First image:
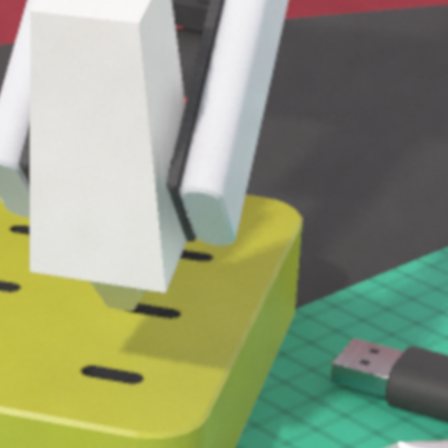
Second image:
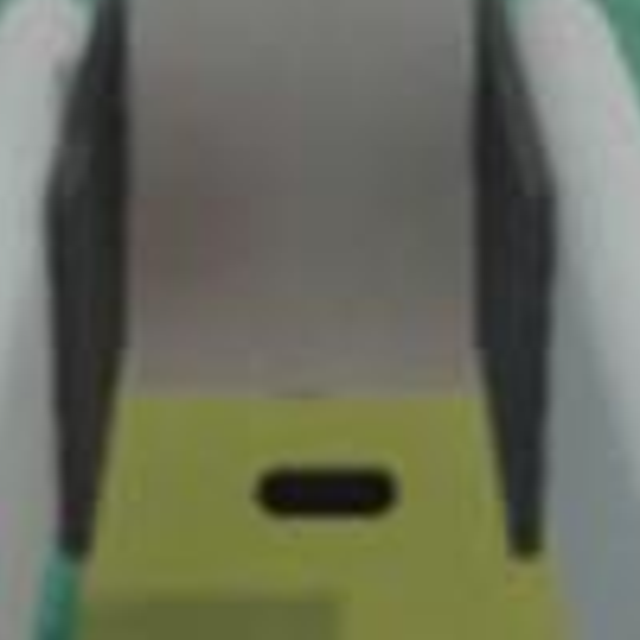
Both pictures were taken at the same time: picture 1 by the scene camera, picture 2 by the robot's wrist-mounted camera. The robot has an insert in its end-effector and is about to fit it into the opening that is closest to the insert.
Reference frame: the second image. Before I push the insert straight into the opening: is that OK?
No. Tilt the insert's top 15 degrees closer to the camera, pivoting on its tip. Shift the insert 2.0 mm right and 3.1 mm closer to the camera. Then guide it straight in.
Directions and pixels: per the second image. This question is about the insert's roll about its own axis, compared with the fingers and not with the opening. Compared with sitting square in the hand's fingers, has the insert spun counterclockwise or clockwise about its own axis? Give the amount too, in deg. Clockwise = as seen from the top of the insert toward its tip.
0 degrees
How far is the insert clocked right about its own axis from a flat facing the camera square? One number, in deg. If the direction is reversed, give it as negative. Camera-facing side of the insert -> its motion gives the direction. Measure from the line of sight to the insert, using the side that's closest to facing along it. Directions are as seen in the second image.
0
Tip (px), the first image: (120, 305)
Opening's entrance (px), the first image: (112, 374)
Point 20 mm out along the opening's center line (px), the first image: (115, 273)
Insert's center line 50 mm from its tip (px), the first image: (104, 62)
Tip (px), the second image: (300, 387)
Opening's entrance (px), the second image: (327, 491)
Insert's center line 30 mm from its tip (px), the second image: (301, 114)
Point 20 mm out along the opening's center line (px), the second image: (328, 405)
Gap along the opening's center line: 15.5 mm
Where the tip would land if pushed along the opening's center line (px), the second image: (302, 455)
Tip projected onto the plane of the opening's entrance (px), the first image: (117, 384)
